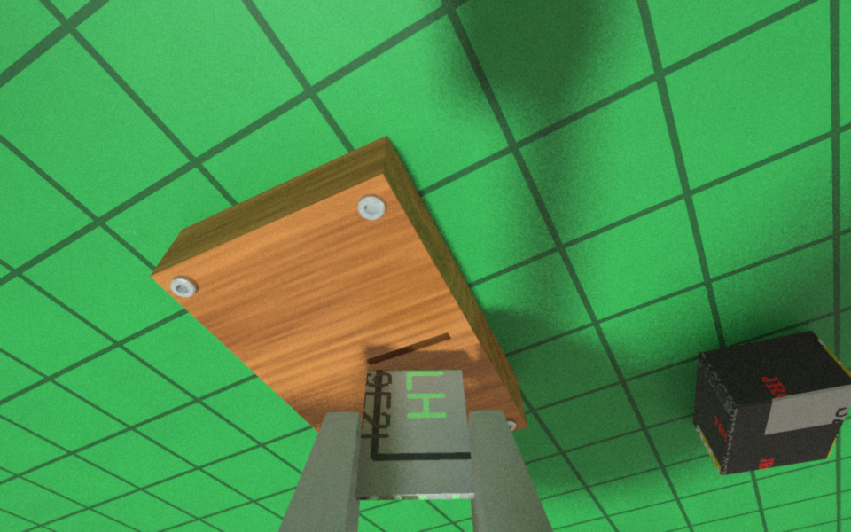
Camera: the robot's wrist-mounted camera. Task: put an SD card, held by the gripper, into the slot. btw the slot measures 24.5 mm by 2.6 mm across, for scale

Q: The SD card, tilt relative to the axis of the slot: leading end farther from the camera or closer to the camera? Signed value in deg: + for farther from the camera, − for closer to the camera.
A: 0
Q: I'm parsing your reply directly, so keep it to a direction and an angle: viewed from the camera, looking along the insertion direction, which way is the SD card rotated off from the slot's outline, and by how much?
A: clockwise 25°
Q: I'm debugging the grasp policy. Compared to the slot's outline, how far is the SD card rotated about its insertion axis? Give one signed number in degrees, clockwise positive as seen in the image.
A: 25°
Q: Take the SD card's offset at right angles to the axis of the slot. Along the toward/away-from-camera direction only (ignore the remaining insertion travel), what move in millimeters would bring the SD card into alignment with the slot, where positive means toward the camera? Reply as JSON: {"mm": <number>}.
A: {"mm": -0.9}
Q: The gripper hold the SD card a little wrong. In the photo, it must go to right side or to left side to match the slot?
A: Left side
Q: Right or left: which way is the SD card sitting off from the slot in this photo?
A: right
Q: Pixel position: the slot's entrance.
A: (407, 349)
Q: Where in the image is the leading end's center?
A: (414, 371)
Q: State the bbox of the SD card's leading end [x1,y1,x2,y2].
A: [367, 368, 461, 374]
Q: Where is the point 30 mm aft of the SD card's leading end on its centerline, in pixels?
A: (415, 487)
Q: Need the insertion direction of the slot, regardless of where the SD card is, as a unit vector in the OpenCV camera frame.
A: [-0.02, -0.62, 0.79]
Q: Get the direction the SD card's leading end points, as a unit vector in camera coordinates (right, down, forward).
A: [-0.02, -0.62, 0.79]
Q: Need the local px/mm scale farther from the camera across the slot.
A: 2.5
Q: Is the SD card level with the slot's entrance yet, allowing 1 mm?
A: no
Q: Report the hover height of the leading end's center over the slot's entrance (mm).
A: 8.3 mm
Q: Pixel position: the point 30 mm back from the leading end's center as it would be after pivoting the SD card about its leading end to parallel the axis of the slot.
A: (415, 487)
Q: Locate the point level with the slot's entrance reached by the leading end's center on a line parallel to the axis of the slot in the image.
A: (414, 347)
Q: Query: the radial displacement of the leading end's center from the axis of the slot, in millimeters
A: 1.9 mm
